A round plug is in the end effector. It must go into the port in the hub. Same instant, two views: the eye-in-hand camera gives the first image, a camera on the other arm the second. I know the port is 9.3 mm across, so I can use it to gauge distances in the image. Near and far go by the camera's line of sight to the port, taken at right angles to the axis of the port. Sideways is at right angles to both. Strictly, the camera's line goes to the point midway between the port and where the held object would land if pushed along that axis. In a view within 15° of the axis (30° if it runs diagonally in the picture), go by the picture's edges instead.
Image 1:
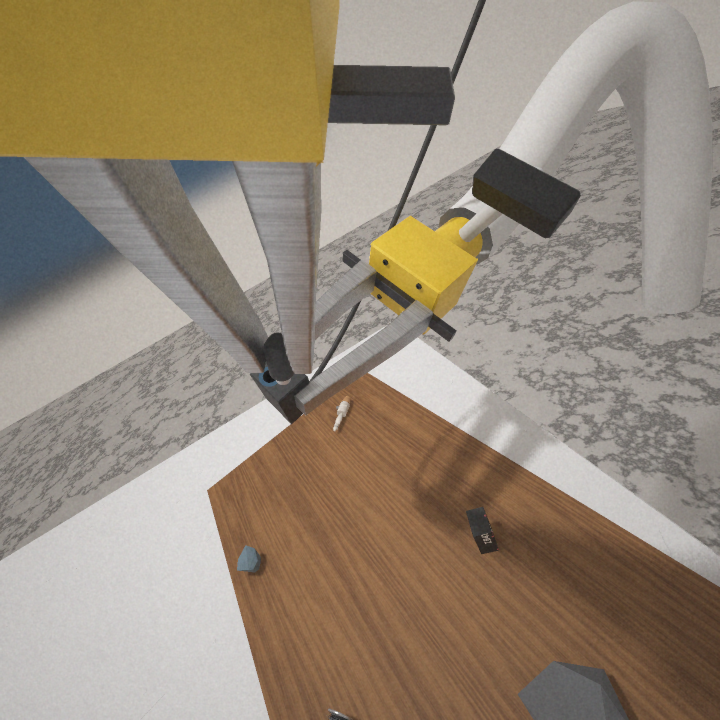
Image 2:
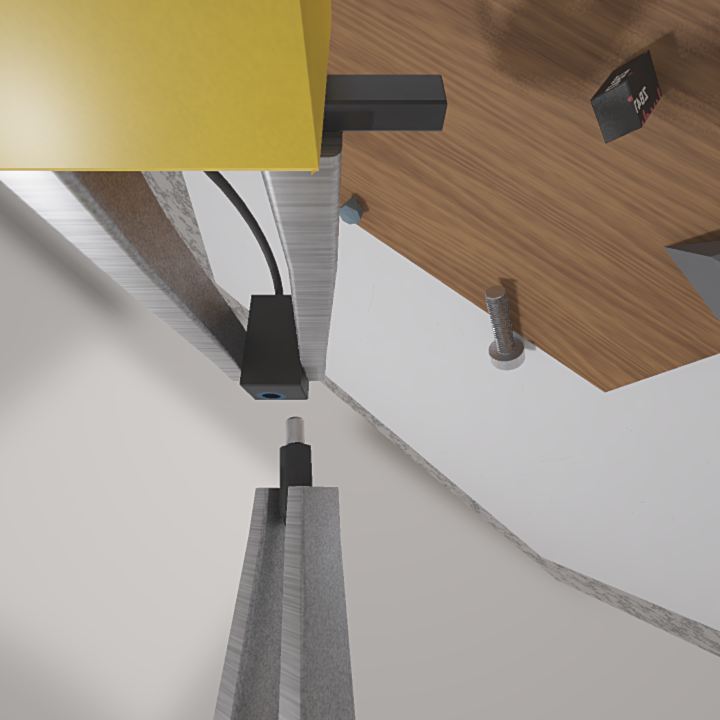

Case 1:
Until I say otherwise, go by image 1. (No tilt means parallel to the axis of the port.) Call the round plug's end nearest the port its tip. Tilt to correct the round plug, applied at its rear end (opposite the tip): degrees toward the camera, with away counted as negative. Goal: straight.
-4.4°
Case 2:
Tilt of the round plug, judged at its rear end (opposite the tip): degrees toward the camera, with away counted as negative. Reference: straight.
4.4°
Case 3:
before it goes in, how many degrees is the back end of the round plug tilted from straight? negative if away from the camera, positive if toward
+4.4°
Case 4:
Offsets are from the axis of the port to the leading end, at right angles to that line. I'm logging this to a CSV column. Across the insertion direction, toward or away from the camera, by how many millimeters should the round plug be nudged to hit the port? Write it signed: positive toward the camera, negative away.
-11.9
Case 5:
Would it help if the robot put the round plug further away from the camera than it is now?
Yes
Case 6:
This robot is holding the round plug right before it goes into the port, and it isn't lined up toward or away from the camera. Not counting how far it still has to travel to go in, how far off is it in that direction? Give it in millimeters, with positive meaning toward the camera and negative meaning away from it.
+11.9 mm
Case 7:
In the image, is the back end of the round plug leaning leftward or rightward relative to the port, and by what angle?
Rightward, 5.9°
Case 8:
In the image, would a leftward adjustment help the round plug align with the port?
Yes
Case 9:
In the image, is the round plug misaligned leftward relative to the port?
No
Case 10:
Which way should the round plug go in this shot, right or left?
It should go left.
